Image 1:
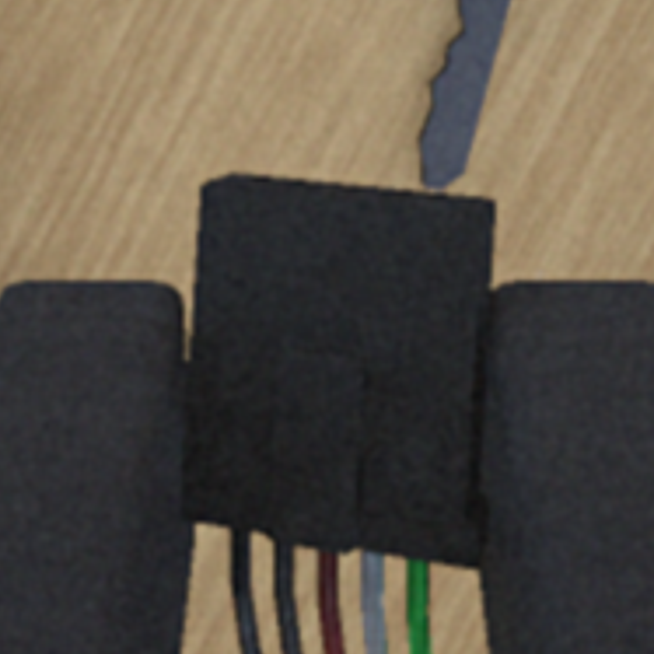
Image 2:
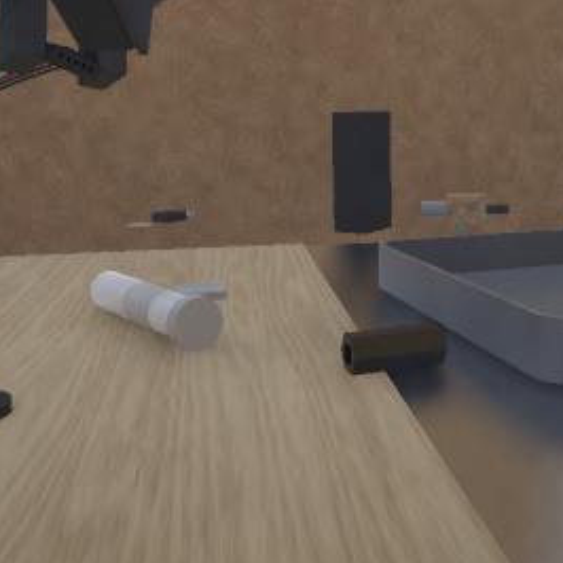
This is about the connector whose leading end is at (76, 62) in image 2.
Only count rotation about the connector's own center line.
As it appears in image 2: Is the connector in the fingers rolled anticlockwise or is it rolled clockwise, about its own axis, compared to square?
clockwise
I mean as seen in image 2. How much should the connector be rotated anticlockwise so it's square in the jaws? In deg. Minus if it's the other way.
15
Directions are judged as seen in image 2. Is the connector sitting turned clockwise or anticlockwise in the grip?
clockwise
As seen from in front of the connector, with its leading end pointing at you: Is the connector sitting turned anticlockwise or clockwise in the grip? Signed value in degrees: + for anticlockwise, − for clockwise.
-15
